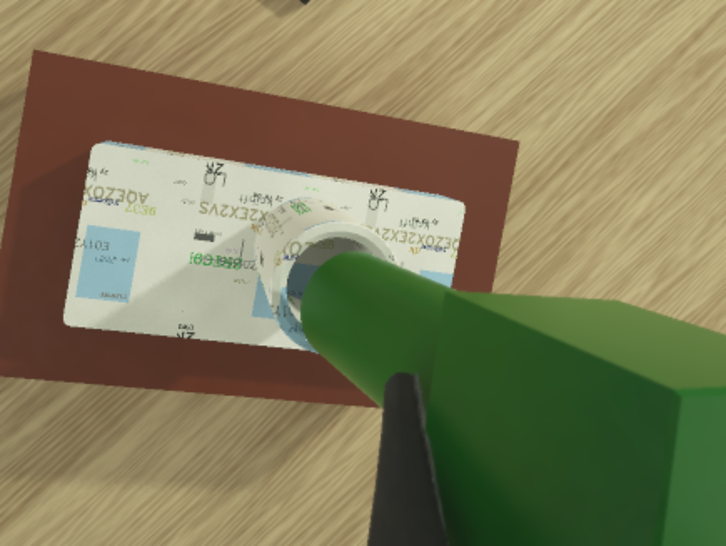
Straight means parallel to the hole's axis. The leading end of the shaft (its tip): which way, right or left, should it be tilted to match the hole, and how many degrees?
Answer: Right, 13°
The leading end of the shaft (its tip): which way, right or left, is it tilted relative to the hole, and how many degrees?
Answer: Left, 13°
